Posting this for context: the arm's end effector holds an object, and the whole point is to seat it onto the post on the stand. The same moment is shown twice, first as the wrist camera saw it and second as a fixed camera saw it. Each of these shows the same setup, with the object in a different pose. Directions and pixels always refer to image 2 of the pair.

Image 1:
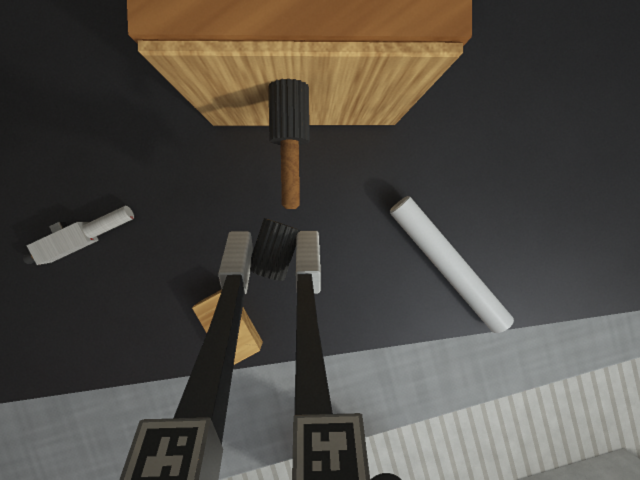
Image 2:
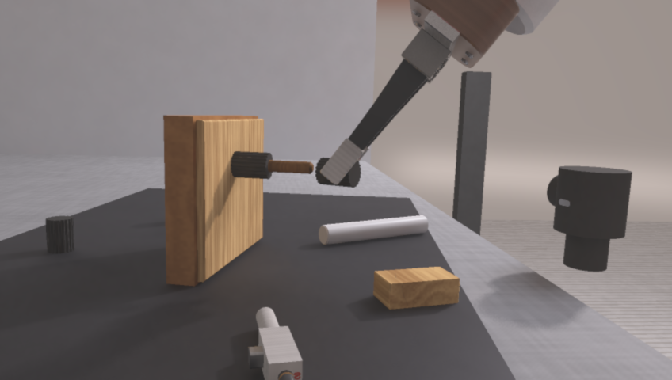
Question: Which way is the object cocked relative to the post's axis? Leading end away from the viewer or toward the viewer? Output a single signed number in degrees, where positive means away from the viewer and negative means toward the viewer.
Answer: 19
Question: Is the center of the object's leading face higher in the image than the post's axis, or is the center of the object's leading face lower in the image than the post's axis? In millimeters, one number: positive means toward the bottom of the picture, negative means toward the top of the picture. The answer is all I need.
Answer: 1.5
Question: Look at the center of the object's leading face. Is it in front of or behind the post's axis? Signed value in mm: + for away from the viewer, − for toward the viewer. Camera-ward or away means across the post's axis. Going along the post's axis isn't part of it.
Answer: -3.4
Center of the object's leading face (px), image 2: [322, 170]
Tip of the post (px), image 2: [313, 168]
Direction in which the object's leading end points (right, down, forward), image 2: [-0.87, -0.09, 0.48]

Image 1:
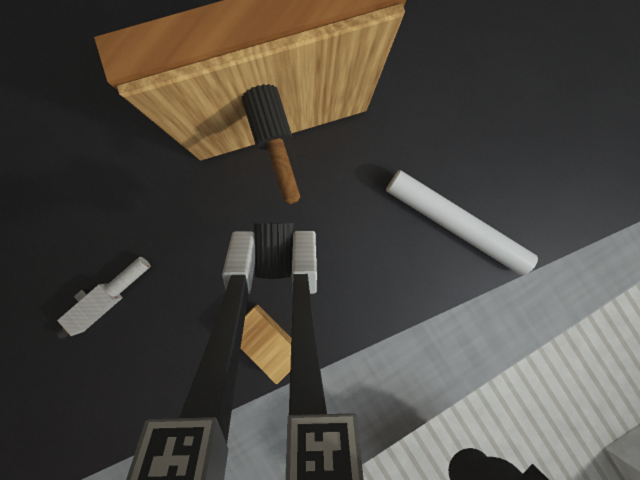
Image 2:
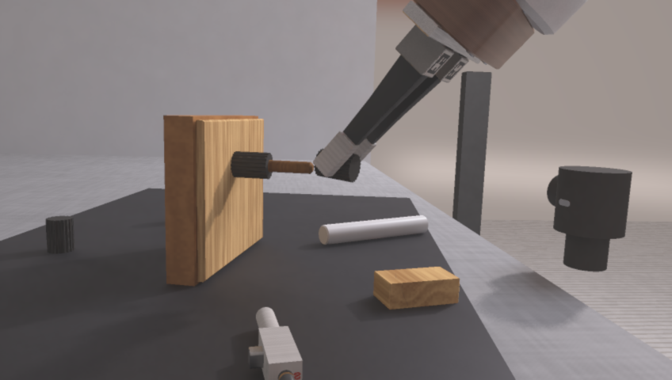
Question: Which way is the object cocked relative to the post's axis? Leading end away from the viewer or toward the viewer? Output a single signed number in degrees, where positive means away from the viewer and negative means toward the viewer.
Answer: 16
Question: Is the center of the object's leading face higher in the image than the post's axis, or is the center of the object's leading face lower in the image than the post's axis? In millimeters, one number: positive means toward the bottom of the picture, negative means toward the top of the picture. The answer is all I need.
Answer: -3.7
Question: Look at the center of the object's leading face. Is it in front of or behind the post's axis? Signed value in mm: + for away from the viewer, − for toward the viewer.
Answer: -10.7
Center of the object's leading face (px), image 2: [320, 162]
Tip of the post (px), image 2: [313, 168]
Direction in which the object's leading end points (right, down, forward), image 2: [-0.89, -0.18, 0.42]

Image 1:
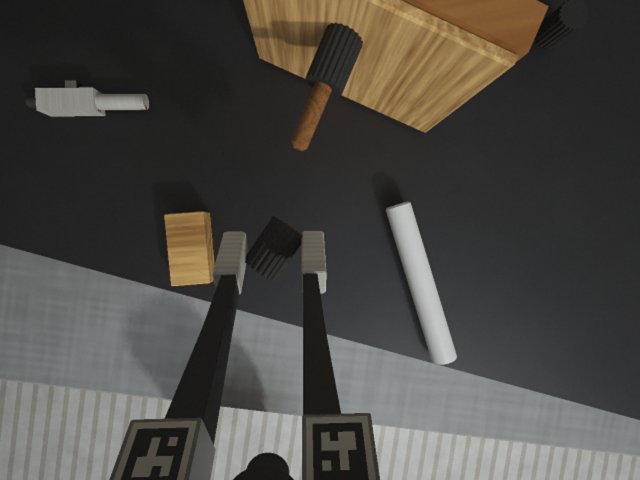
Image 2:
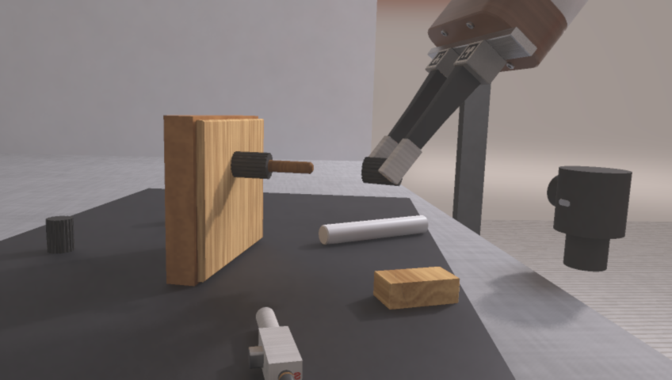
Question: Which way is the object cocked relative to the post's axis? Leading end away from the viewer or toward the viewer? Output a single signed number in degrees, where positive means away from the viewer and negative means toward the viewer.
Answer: 11
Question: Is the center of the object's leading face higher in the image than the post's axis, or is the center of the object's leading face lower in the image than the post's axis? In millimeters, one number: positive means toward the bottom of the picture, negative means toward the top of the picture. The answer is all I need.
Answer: -0.4
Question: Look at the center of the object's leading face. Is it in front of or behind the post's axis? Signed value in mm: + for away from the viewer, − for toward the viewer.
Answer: 9.7
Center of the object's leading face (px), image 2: [365, 169]
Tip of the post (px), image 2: [313, 168]
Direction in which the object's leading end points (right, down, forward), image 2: [-0.93, -0.09, 0.35]

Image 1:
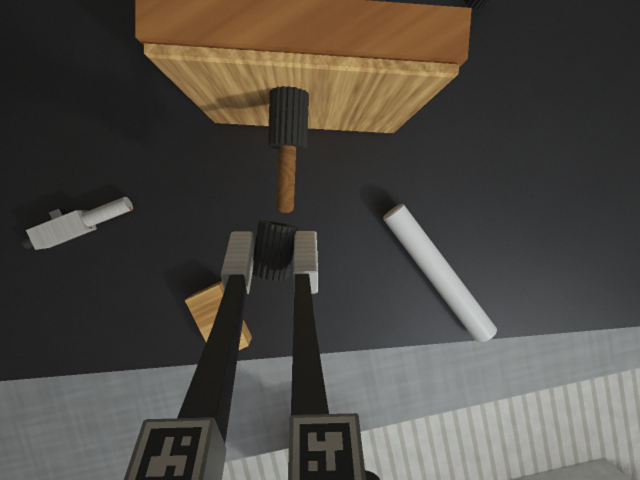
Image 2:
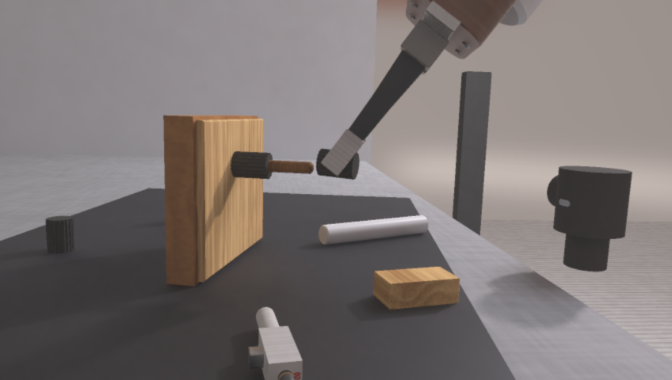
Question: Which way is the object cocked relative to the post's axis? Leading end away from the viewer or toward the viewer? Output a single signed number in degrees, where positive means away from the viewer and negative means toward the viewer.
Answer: 8
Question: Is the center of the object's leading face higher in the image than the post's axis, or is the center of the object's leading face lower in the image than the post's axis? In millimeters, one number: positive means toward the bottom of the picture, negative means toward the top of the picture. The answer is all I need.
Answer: -4.0
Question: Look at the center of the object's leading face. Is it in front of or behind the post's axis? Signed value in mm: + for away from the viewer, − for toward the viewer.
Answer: -2.5
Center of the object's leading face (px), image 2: [320, 161]
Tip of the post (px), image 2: [313, 168]
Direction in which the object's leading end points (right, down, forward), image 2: [-0.95, -0.13, 0.29]

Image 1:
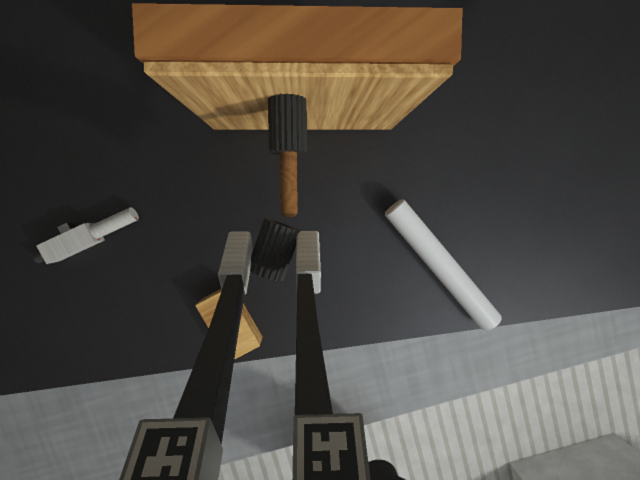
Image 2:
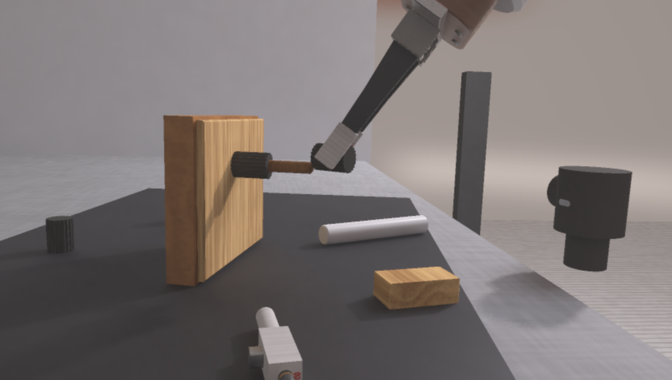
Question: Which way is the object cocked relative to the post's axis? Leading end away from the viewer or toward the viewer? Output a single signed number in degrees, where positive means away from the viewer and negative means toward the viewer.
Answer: 20
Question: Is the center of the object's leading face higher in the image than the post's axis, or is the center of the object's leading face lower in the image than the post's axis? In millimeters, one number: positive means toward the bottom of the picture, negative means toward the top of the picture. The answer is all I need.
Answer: -7.2
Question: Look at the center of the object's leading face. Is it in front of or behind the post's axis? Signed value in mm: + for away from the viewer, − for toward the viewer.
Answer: -2.9
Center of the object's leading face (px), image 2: [317, 156]
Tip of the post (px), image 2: [313, 168]
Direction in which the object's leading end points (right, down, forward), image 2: [-0.87, -0.11, 0.49]
